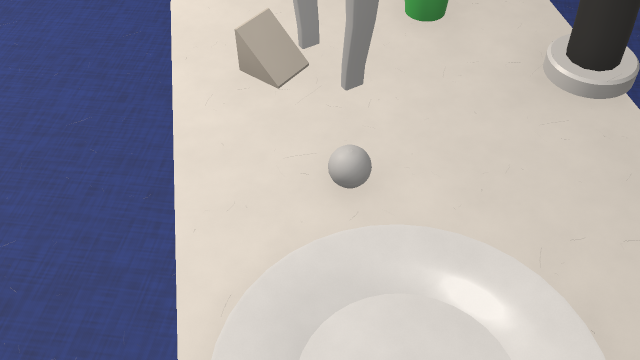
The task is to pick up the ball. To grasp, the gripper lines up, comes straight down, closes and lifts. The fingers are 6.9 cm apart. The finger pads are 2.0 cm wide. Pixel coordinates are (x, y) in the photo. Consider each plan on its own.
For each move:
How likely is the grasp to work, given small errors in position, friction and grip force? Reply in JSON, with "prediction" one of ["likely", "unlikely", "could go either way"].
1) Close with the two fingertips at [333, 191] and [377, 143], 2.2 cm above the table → {"prediction": "likely"}
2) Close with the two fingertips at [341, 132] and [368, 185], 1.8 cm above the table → {"prediction": "likely"}
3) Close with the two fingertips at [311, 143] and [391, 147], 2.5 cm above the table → {"prediction": "could go either way"}
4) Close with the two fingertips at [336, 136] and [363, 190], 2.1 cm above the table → {"prediction": "likely"}
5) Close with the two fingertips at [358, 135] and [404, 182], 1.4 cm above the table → {"prediction": "unlikely"}
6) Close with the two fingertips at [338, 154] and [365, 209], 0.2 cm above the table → {"prediction": "likely"}
